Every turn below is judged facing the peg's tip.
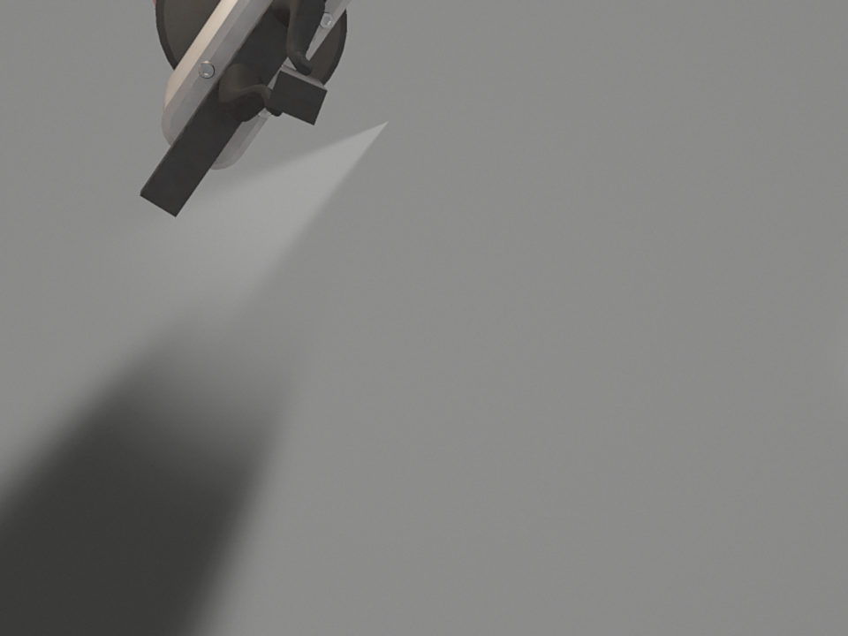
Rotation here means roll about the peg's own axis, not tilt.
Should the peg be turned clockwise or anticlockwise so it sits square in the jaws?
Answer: Clockwise
